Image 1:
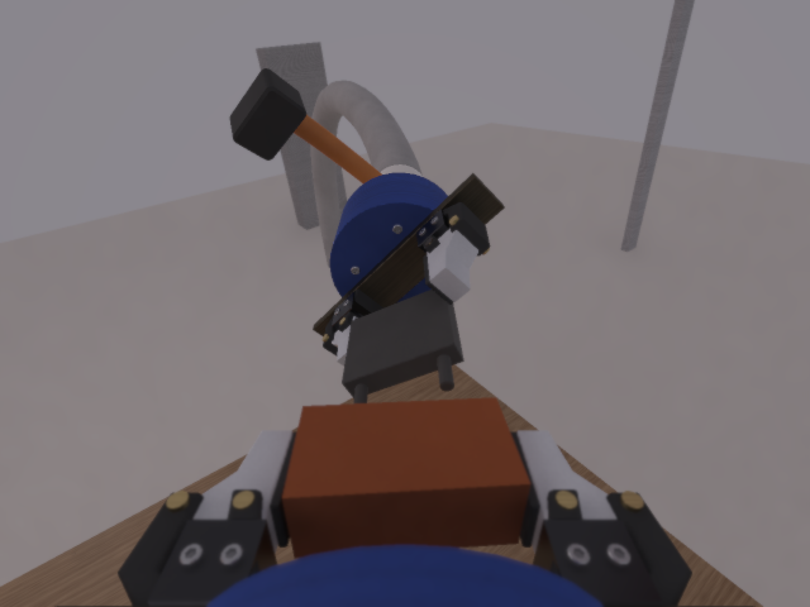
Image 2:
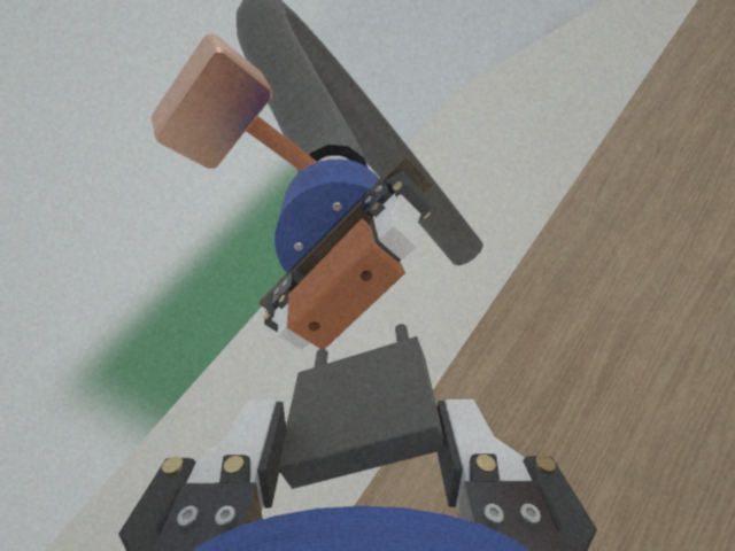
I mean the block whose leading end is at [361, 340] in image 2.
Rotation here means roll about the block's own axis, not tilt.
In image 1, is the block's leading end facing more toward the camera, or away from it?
toward
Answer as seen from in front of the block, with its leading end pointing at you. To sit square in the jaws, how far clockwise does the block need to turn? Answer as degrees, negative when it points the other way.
-21
